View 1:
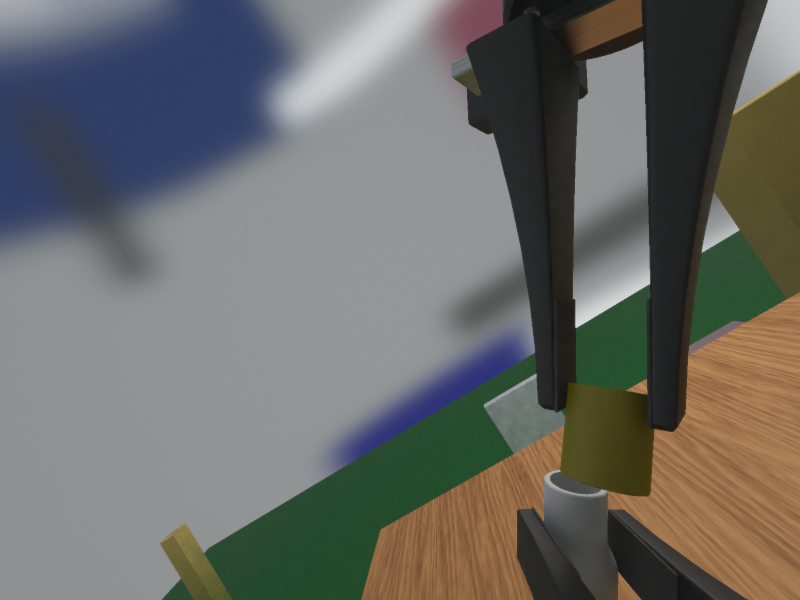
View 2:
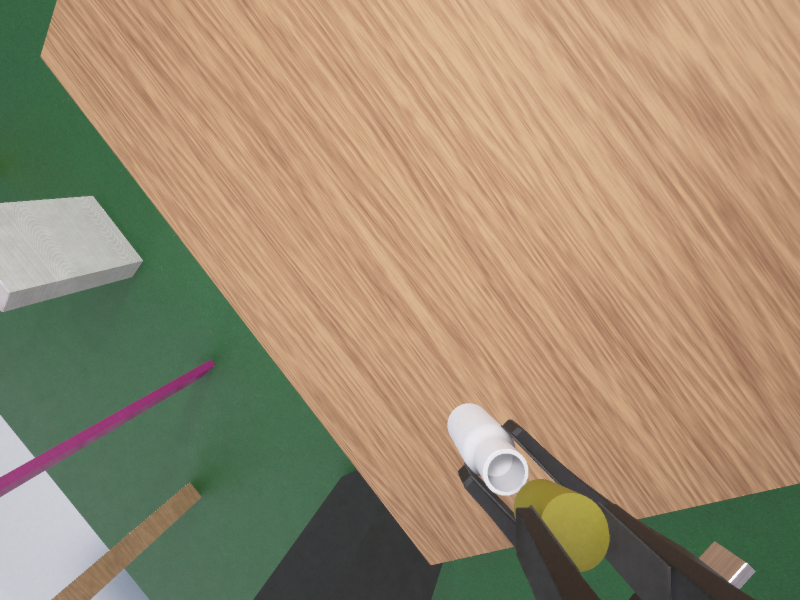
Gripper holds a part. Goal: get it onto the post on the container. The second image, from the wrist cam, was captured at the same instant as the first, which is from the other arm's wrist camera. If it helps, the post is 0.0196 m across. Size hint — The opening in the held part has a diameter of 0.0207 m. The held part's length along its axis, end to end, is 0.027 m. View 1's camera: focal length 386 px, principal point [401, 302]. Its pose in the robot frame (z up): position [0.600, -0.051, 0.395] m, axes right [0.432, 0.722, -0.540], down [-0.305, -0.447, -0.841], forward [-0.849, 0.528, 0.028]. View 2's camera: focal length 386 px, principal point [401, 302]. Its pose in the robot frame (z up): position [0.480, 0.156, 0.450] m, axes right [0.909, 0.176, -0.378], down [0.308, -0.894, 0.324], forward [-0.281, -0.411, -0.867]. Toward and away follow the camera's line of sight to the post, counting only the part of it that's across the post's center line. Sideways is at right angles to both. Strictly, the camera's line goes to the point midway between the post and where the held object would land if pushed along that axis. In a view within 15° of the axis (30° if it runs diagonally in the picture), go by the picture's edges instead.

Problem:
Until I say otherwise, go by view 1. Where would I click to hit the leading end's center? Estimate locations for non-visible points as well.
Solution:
[602, 481]
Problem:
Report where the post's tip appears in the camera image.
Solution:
[575, 482]
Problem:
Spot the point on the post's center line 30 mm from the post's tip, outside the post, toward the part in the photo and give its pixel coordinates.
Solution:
[576, 393]
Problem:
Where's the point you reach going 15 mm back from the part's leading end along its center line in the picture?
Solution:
[607, 429]
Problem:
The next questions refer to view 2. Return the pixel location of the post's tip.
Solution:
[506, 472]
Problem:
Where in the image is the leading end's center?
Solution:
[542, 510]
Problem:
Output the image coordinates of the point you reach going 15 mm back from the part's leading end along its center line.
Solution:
[559, 521]
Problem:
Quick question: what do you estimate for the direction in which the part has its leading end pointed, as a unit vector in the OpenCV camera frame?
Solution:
[-0.05, 0.26, 0.96]
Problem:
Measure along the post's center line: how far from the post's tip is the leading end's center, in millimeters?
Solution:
8.2 mm
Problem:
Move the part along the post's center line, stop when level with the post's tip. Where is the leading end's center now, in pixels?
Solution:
[534, 500]
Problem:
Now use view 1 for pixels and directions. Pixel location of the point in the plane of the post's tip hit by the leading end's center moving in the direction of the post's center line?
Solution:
[602, 509]
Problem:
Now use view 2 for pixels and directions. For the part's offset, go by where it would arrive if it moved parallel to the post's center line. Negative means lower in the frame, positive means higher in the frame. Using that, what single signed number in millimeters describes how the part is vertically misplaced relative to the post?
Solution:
-12.0 mm
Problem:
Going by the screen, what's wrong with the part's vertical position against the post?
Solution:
It's low
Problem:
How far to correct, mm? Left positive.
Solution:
12.0 mm
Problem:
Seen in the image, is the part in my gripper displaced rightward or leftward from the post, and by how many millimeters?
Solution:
Rightward, 12.0 mm
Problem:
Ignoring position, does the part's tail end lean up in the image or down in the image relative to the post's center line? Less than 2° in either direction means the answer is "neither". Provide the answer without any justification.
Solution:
Up
